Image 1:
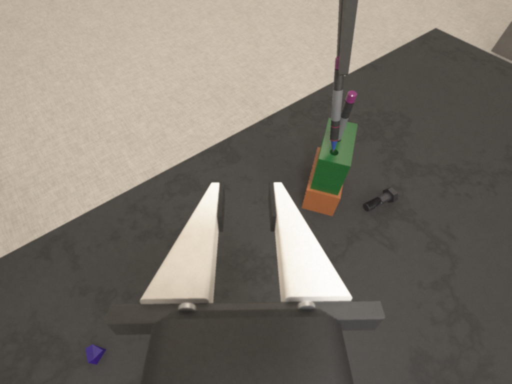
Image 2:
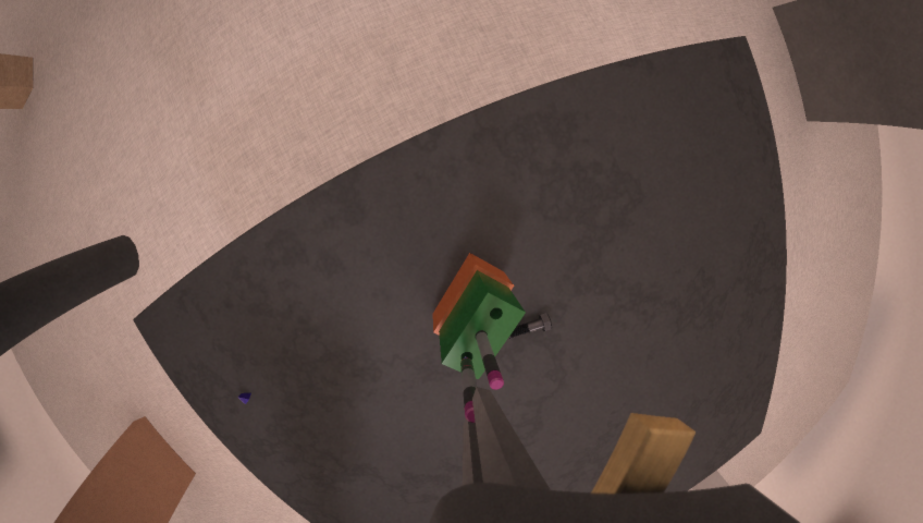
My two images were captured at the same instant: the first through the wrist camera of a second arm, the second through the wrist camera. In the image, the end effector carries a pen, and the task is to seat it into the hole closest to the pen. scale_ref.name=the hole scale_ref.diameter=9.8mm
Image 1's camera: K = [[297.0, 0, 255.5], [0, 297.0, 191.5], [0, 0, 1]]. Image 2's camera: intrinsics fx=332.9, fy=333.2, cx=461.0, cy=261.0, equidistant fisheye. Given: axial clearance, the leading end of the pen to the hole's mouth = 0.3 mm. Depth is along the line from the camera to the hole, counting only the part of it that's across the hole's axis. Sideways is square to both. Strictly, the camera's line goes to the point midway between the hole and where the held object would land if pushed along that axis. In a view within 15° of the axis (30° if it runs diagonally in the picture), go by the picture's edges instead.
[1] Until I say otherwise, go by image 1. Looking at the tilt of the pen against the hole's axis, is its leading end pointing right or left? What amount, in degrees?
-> Right, 11.7°
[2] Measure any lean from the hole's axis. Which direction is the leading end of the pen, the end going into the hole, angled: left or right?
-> right
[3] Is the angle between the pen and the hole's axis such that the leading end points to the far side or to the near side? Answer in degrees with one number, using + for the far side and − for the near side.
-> -9.9
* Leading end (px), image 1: (333, 152)
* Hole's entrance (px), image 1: (334, 152)
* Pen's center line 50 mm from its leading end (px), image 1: (336, 110)
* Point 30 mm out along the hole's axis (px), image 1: (340, 132)
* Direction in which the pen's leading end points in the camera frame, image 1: [0.11, 0.74, 0.66]
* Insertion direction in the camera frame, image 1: [-0.02, 0.57, 0.82]
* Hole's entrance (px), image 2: (466, 357)
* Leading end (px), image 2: (465, 356)
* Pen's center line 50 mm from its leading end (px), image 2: (468, 380)
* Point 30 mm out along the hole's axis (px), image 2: (471, 379)
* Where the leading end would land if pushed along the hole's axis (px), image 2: (465, 356)
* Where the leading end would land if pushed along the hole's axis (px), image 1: (333, 152)
